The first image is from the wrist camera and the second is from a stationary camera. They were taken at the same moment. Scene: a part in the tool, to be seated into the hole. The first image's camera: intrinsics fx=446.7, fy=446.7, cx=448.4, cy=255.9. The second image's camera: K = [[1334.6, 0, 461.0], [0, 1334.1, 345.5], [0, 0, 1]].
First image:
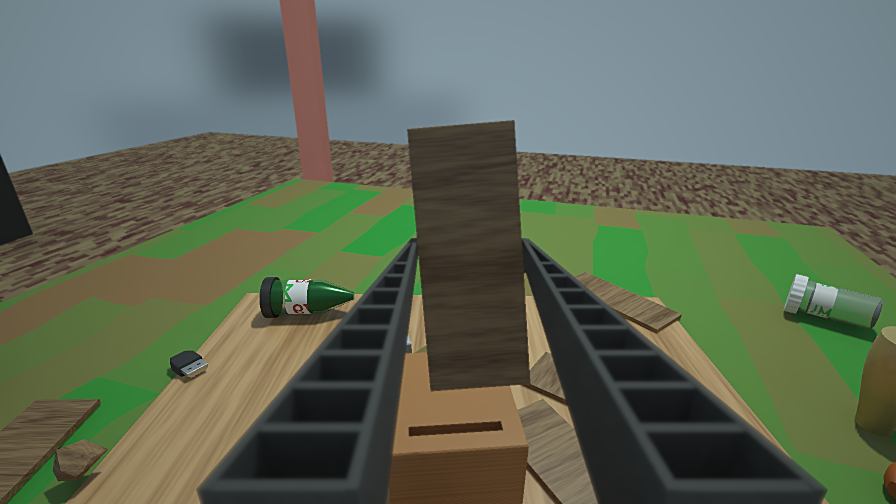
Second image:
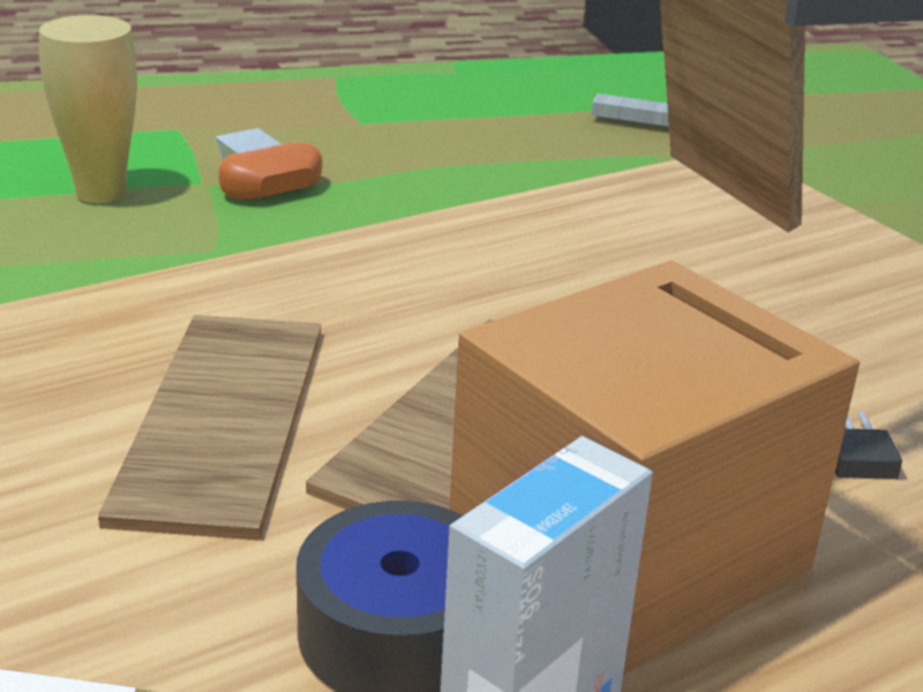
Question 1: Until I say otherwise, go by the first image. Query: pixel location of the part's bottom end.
[480, 385]

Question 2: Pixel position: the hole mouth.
[455, 428]

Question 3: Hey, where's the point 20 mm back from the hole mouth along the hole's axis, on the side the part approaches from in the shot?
[456, 391]

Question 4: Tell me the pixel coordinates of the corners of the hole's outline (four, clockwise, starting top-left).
[408, 426], [500, 421], [503, 430], [408, 436]

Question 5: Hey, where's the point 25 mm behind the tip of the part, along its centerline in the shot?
[475, 323]

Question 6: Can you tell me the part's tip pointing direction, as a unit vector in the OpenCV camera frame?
[0.08, 0.99, 0.12]

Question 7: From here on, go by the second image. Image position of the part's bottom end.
[733, 189]

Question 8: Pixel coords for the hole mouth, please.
[726, 319]

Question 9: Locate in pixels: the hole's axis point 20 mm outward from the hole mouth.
[740, 239]

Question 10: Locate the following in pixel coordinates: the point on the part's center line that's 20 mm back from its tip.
[731, 115]

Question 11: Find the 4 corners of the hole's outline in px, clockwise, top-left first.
[656, 287], [672, 281], [803, 353], [787, 360]

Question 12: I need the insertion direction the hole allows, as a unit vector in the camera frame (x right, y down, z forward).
[-0.05, 0.86, 0.51]

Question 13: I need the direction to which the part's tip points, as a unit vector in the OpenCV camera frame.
[0.16, 0.71, 0.69]

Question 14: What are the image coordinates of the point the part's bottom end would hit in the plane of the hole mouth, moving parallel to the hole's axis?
[716, 297]

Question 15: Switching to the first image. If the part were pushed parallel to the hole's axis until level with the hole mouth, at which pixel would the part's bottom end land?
[477, 437]

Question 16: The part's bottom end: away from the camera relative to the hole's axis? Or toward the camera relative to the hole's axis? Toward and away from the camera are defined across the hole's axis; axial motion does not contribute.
toward

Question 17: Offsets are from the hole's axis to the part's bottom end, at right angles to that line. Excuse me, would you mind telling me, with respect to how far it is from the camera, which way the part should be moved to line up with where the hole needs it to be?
Farther from the camera

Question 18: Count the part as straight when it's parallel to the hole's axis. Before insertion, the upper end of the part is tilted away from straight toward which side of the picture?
Left

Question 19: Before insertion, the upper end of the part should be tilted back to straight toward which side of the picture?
Right

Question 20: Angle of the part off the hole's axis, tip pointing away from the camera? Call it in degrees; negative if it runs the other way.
-17

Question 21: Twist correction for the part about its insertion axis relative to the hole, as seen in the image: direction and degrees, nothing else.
counterclockwise 5°

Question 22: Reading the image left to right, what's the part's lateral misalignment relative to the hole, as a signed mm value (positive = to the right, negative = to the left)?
+9 mm
